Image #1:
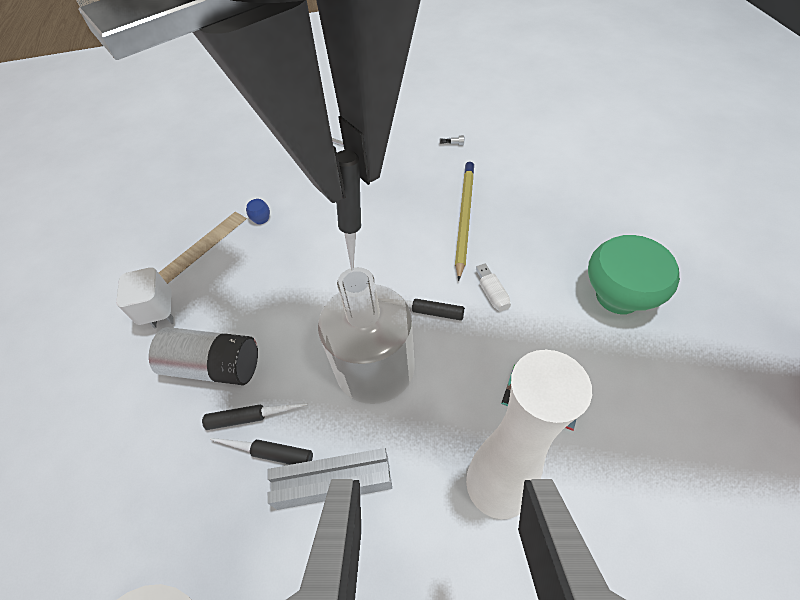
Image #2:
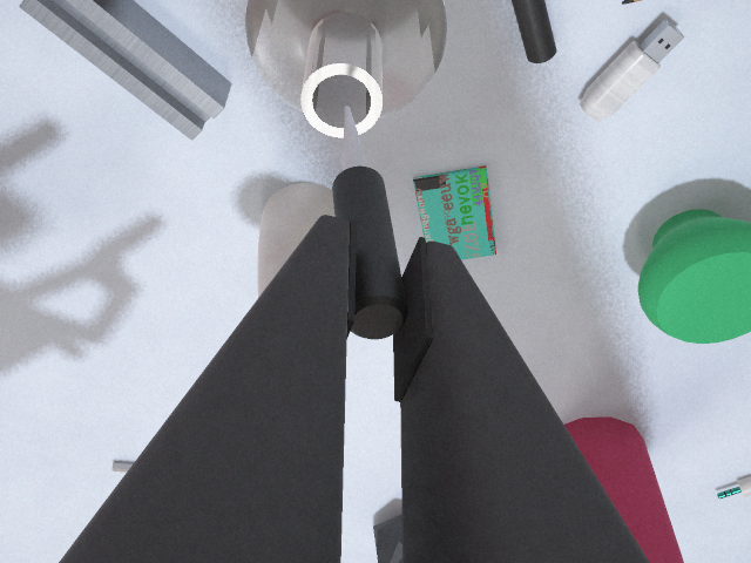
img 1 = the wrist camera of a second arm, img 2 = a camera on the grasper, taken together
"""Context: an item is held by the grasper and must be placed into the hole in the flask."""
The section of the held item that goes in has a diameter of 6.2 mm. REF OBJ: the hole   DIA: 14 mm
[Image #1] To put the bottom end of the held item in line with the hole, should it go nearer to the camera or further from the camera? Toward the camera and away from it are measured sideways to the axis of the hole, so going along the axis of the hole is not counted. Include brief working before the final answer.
Image #1: tip at (352, 269), hole at (355, 281)
Image #2: tip at (347, 107), hole at (341, 102)
Let g be the gap along the axis, d the offset away from image #1's camera, and s the offset to the right in image #1
s ≈ -0.3 mm
In image #1 it looks 6.4 mm out along the axis: 0.61 g + 0.79 d = 6.4
In image #2 it looks 1.2 mm out along the axis: 0.47 g - 0.71 d + 0.52 s = 1.2
Solving: g = 7.0 mm, d = 2.7 mm
So: nearer

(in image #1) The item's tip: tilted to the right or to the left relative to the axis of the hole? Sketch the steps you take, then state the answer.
Tip at (352, 269)
50 mm back along its center line: (347, 191)
If it were straight, that would be at (335, 195)
The difference has a component of 12.9 px to the right
At about 2.37 px/mm, that's 12.9 / 2.37 = 5.4 mm
Its back end leans asin(5.4 / 50) = 6° that way, so its tip points to the left
So: left

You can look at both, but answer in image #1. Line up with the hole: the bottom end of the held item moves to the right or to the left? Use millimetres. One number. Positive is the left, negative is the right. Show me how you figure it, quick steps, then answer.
Tip at (352, 269), hole at (355, 281)
Gap along the axis ≈ 7.0 mm
Pushed straight in, it lands at (354, 278)
Its miss has a component of 0.7 px to the left
Scale that way ≈ 1.92 px/mm
Offset = 0.7 / 1.92 = 0.4 mm
So: -0.4
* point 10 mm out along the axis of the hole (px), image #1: (353, 269)
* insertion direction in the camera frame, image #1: [0.06, 0.56, 0.83]
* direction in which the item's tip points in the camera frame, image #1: [-0.04, 0.61, 0.79]
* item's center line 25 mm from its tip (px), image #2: (356, 172)
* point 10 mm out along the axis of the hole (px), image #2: (340, 123)
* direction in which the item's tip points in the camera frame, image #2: [-0.10, -0.69, 0.71]
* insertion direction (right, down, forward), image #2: [0.00, -0.66, 0.75]
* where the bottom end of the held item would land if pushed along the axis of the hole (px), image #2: (348, 93)

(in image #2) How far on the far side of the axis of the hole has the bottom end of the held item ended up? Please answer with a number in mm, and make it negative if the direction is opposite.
-2.4

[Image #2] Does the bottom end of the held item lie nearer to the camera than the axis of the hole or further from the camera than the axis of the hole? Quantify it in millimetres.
nearer, 2.4 mm

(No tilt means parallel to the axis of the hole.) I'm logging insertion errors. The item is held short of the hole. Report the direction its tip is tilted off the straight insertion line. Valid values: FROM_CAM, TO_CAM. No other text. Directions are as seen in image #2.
TO_CAM
